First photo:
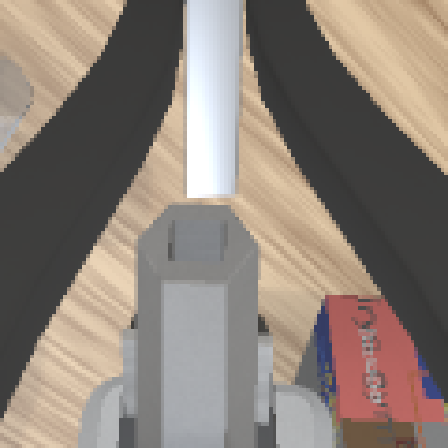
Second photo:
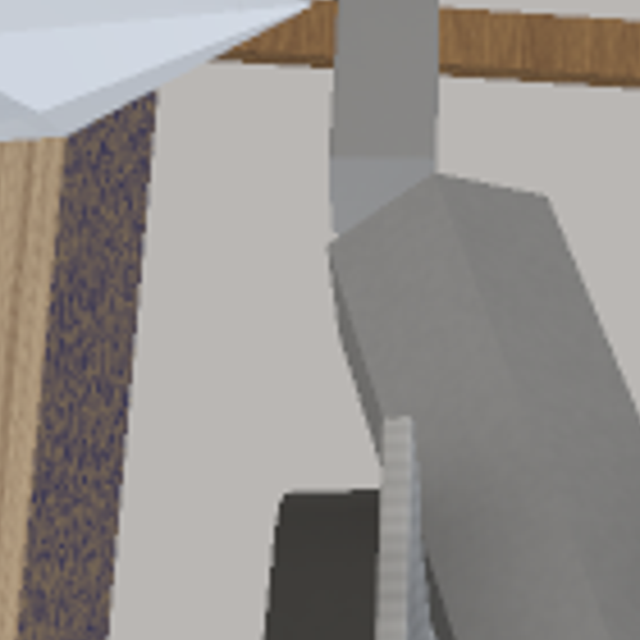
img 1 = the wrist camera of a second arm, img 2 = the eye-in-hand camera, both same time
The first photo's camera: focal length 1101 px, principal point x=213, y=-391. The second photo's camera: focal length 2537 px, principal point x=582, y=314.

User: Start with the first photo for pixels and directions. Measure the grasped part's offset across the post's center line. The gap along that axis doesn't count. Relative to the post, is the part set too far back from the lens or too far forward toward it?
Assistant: Too far forward toward the lens, 3.6 mm.
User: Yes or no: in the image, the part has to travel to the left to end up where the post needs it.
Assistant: No
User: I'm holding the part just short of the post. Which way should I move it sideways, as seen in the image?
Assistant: Right.
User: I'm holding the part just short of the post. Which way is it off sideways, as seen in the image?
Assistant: Left.
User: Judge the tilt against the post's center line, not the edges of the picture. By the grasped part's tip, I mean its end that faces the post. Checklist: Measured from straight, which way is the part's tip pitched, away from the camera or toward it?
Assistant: The tip is pitched 15° away from the camera.
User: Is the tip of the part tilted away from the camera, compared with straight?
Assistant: Yes
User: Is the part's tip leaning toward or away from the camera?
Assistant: It's leaning away from the camera.
